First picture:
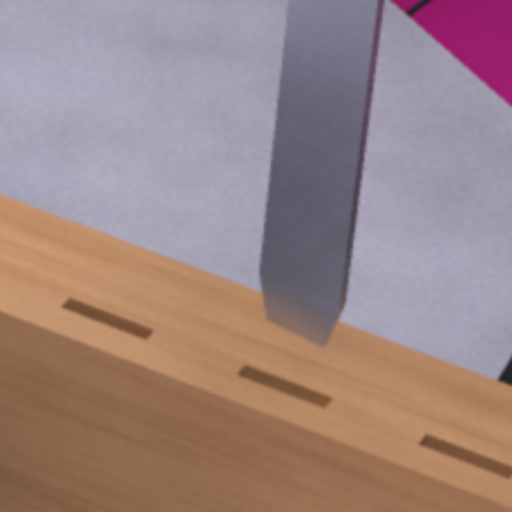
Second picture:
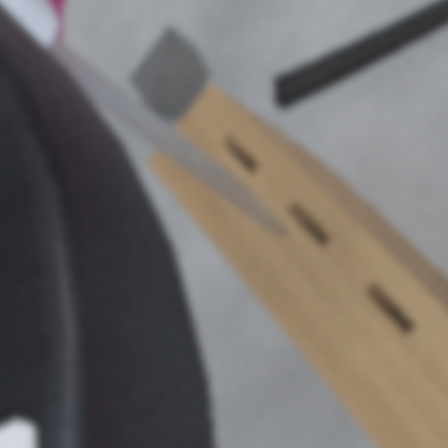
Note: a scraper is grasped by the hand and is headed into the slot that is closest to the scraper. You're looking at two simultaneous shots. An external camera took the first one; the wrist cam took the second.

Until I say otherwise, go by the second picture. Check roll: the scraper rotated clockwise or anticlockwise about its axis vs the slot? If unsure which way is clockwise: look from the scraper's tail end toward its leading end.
clockwise
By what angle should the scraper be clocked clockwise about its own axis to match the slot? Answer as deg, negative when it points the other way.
-5
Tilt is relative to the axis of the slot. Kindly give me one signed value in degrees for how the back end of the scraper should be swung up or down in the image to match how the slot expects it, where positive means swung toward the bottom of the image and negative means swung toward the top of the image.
+4°
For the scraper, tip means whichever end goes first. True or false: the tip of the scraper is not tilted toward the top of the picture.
True
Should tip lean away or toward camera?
away
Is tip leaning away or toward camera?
toward
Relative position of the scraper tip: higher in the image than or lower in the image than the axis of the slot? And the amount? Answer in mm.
2.7 mm lower
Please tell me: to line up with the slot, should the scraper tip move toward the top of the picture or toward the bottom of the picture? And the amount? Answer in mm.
2.7 mm up
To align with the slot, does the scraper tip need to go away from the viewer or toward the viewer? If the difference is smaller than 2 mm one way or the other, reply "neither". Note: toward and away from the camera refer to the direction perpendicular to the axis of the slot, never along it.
neither
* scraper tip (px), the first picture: (297, 332)
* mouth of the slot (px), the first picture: (284, 386)
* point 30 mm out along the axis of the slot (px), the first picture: (302, 210)
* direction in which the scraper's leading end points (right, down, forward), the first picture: [-0.07, 0.73, 0.68]
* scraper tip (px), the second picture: (277, 222)
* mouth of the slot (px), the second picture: (308, 224)
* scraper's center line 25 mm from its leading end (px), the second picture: (198, 163)
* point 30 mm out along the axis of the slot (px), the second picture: (214, 164)
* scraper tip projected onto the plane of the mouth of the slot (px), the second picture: (299, 235)
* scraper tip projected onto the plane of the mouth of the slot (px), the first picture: (292, 375)
